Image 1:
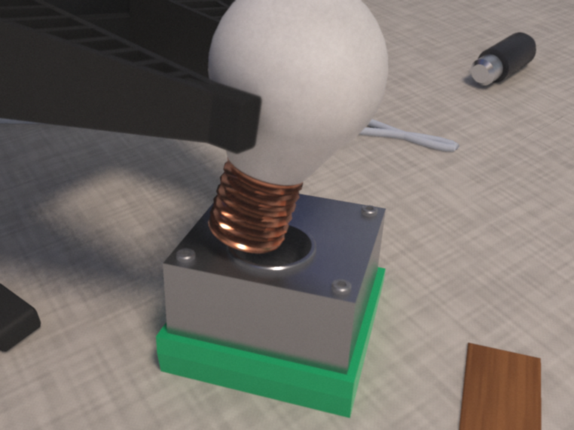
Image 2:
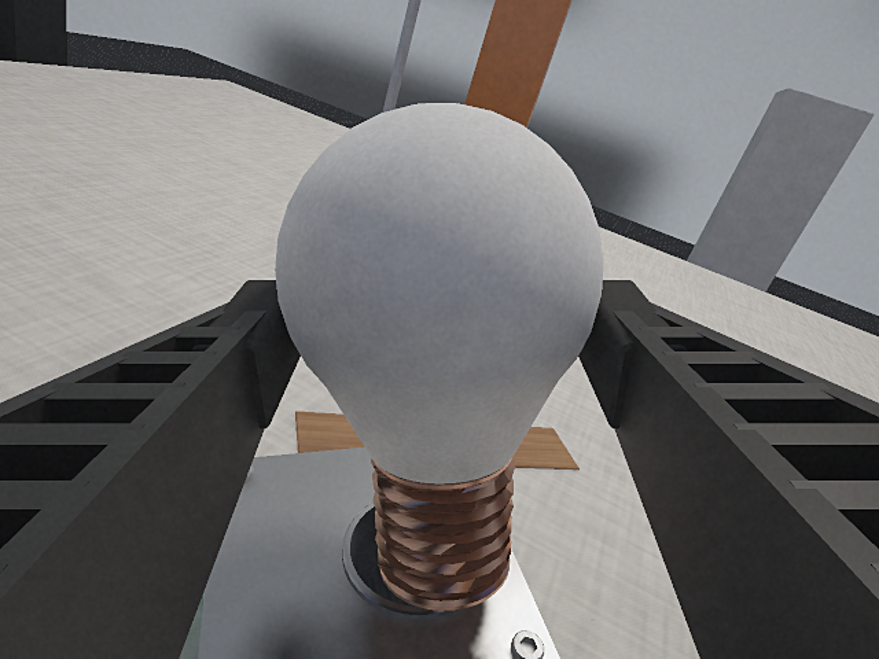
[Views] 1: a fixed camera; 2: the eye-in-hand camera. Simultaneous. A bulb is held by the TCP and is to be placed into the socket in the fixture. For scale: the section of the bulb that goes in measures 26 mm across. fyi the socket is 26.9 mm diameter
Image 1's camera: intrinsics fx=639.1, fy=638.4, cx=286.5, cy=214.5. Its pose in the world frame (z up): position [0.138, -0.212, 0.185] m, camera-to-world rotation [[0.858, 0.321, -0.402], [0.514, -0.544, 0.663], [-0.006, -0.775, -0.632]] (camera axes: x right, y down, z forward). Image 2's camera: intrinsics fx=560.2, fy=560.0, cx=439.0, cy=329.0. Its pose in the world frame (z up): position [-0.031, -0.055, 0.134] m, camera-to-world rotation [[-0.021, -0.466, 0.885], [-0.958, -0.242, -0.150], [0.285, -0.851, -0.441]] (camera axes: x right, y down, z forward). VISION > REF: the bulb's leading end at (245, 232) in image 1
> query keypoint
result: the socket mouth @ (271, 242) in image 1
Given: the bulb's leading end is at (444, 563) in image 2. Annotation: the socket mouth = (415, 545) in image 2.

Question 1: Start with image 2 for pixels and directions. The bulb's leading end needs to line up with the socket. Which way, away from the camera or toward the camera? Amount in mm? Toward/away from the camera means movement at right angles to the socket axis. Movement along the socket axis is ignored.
6 mm away

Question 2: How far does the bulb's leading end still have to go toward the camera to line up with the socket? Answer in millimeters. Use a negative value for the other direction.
-6

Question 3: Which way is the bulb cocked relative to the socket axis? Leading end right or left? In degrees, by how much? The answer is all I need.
9 deg right

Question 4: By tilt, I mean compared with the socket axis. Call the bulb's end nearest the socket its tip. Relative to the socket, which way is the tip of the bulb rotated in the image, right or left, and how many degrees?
Right, 9 degrees

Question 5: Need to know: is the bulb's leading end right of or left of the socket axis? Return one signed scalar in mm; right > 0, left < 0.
6

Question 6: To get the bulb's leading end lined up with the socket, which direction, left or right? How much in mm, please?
6 mm left

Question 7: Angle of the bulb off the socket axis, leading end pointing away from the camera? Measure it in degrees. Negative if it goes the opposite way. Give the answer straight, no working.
-12

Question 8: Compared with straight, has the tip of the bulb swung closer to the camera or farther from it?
closer
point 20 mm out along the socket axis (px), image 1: (273, 189)
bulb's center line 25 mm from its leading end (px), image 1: (266, 165)
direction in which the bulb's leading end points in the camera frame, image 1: [-0.30, 0.83, 0.47]
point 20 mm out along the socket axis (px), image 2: (426, 475)
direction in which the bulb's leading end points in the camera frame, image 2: [0.02, 0.95, 0.30]
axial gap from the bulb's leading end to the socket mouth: 4 mm
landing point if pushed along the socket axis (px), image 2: (441, 577)
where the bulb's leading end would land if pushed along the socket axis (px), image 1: (244, 243)
